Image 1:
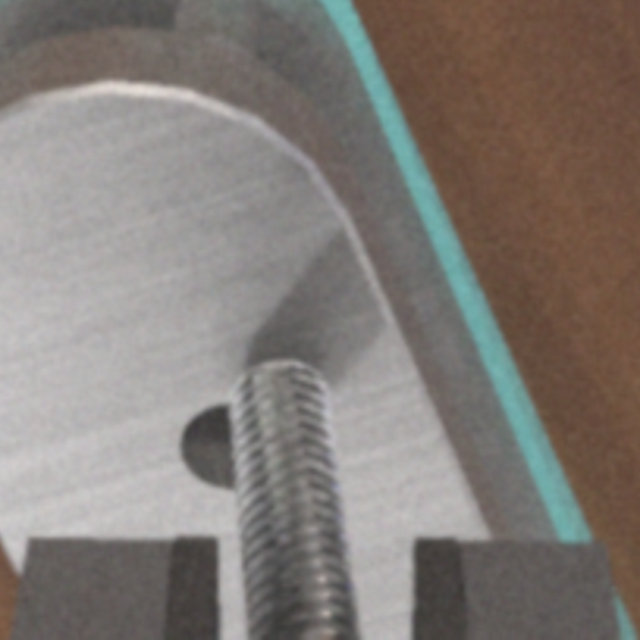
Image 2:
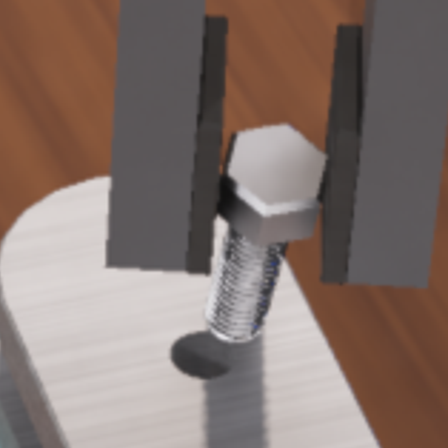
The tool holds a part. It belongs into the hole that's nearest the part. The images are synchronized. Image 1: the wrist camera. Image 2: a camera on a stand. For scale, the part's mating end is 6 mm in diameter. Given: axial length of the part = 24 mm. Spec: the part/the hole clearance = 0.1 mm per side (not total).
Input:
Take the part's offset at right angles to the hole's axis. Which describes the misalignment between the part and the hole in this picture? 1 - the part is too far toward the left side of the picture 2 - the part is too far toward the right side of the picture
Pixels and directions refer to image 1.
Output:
2

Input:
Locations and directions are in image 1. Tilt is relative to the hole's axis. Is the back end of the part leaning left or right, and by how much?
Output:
Right, 7°

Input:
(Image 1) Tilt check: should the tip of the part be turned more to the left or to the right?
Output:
right

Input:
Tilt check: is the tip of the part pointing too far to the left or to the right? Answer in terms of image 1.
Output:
left

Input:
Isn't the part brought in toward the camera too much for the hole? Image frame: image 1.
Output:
Yes

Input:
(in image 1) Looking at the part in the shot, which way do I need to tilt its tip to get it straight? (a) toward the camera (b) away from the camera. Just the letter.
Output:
b

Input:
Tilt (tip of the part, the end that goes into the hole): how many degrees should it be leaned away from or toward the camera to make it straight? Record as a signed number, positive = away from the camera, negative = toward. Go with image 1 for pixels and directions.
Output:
10°

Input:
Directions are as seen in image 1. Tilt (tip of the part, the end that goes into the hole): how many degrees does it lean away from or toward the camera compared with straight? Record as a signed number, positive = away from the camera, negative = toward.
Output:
-10°
